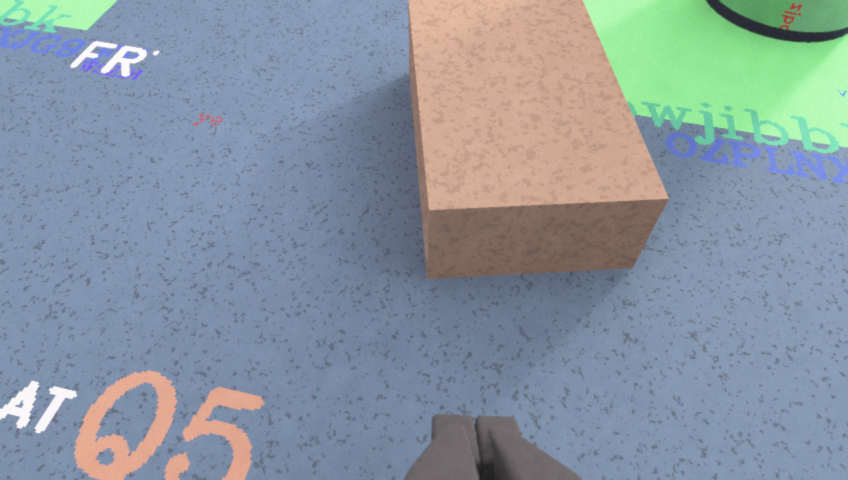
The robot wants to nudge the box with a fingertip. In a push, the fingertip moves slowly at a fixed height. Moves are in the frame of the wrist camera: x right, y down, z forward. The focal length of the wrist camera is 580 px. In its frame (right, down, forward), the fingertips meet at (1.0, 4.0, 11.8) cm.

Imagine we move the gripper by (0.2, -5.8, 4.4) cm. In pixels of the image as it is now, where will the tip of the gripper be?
(467, 177)

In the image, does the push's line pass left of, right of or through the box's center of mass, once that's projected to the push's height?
Left of it

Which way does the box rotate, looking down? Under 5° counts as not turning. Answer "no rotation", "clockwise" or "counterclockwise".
clockwise
